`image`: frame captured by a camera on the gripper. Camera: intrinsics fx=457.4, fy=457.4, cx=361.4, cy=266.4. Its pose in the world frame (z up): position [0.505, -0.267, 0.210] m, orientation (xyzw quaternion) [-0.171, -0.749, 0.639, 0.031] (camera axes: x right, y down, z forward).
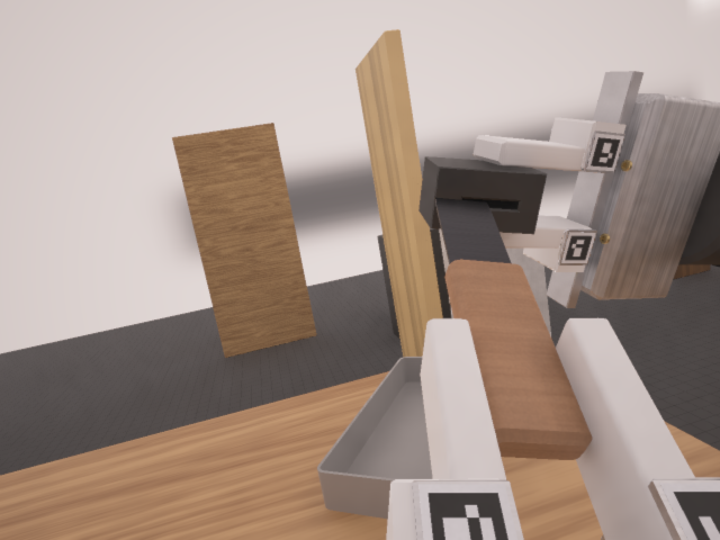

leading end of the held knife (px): [460, 200]
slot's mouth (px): [490, 204]
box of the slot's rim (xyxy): [461, 198, 519, 210]
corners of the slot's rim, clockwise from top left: [462, 198], [519, 202], [518, 210], [461, 206]
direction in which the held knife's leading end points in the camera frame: [0.00, -0.65, 0.76]
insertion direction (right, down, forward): [-0.04, -0.35, 0.93]
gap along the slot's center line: 5.1 mm
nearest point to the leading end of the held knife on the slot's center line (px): [494, 207]
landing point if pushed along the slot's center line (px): [457, 197]
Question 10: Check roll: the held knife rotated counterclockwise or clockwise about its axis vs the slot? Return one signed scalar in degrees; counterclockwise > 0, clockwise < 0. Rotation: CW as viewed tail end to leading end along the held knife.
-1.7
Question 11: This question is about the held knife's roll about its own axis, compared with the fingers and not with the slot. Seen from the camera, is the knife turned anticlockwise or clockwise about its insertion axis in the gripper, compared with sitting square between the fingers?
Clockwise
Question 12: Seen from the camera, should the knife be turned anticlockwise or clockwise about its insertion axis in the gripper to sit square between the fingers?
Anticlockwise
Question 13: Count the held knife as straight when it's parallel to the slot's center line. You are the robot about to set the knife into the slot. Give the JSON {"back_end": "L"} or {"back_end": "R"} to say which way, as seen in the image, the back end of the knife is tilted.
{"back_end": "L"}
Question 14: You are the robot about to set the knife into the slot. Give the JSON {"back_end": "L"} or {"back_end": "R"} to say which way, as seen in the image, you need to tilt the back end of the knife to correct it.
{"back_end": "R"}
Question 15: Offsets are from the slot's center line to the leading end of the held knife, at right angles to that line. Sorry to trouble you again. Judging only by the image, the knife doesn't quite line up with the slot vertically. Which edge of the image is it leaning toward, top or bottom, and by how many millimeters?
Top, 2.9 mm
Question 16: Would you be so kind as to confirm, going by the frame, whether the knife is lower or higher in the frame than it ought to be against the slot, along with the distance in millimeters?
Higher, 2.9 mm
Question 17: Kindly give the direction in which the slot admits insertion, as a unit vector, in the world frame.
[-0.29, -0.94, 0.18]
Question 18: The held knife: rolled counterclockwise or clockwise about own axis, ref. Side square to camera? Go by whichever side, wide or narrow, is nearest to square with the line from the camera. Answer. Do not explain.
clockwise
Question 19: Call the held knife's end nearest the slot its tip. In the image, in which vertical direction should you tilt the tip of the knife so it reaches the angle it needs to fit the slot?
Down
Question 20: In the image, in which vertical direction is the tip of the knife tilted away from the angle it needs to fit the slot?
Up
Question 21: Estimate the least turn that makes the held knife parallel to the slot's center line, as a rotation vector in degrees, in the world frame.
[19, -5, 5]
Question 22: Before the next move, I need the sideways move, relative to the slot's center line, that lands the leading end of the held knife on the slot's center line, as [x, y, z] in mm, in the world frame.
[-12.4, 2.8, -5.0]
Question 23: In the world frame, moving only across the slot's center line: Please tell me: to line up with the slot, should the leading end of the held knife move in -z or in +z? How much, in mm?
5.0 mm -z
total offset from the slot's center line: 13.7 mm
